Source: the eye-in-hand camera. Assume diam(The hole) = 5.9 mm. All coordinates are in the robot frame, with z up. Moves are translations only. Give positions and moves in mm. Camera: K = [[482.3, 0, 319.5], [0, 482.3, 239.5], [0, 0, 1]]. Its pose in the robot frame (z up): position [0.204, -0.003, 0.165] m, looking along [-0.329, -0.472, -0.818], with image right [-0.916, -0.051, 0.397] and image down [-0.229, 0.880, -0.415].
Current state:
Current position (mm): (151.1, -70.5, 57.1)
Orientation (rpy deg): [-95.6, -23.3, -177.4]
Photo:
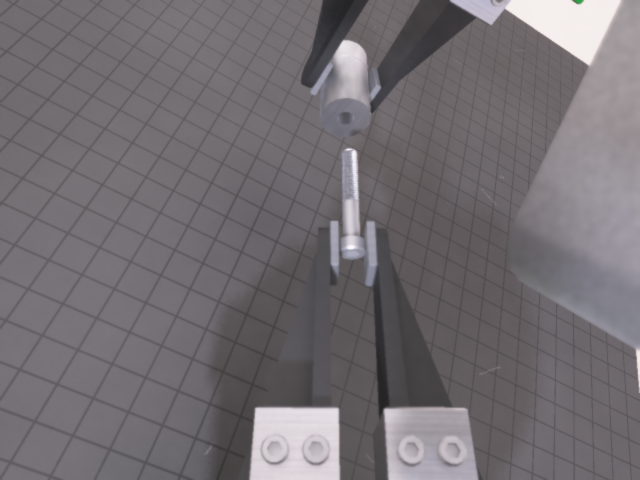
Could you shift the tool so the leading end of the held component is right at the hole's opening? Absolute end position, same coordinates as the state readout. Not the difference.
(148.4, -93.7, 47.4)

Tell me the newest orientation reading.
[-95.6, -23.3, -177.4]
